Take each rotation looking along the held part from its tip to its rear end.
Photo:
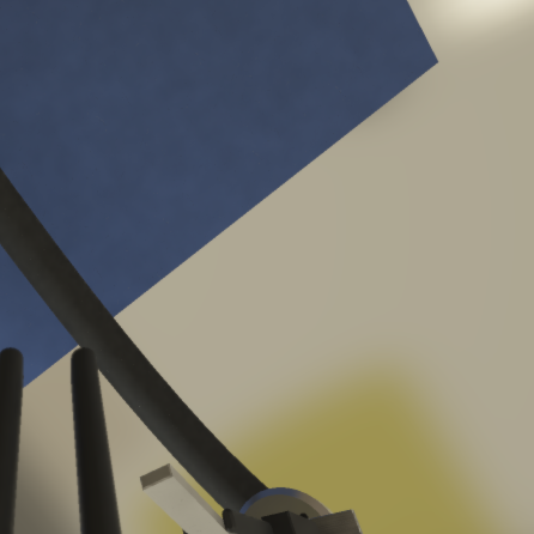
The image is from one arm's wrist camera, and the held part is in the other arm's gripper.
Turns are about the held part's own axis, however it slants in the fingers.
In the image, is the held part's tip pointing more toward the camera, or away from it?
Toward
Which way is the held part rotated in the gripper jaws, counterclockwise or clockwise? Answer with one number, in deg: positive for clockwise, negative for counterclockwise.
-10
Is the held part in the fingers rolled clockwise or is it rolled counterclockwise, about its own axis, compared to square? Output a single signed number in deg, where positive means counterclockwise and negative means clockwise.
10
